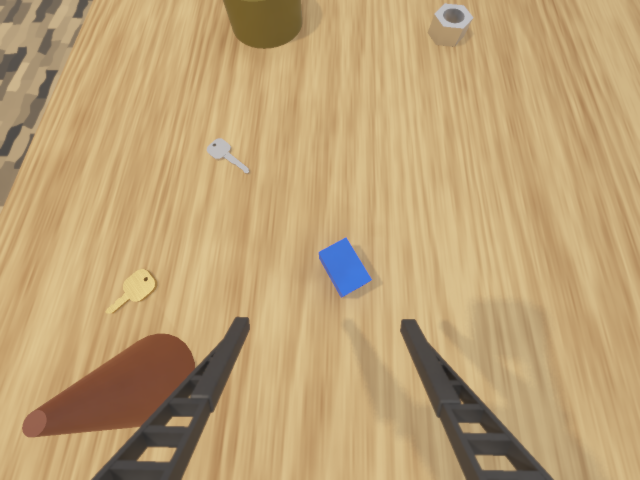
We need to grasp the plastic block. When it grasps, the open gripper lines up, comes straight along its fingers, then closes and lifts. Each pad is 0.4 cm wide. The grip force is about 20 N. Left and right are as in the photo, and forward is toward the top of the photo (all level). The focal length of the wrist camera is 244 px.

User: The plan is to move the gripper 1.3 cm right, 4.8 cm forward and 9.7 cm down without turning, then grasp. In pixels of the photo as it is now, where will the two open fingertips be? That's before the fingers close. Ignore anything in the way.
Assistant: (300, 262) and (377, 262)

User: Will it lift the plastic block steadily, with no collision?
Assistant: Yes.
